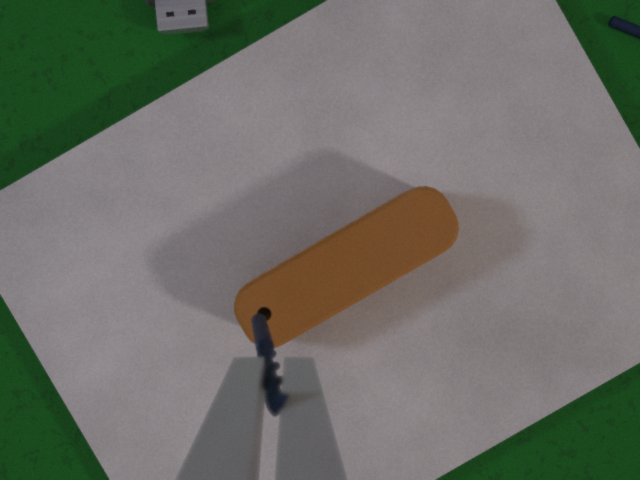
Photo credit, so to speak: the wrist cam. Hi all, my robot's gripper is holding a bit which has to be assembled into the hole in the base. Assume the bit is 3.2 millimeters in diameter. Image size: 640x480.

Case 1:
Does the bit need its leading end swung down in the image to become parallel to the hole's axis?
Yes

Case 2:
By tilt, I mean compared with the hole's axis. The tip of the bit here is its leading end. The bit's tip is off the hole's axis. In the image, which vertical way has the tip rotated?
Up

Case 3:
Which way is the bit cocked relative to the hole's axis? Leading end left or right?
Left

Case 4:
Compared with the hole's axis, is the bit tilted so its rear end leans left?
No

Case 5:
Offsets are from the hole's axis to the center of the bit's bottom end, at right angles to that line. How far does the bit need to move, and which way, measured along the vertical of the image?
2.3 mm toward the bottom

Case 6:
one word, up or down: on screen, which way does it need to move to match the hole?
down

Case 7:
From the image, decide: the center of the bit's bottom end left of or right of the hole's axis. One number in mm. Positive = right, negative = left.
1.0

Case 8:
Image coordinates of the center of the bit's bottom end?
(258, 320)

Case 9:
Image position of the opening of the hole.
(264, 314)

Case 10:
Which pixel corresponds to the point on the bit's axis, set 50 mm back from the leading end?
(274, 386)

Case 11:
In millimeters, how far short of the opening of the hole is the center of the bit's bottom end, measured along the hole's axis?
Unclear from nearly end-on: roughly 14 to 32 mm. A side view would help.

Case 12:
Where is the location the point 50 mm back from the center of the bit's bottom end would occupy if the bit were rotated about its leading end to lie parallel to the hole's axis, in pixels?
(226, 374)

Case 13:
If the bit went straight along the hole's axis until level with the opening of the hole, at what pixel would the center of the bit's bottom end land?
(267, 305)
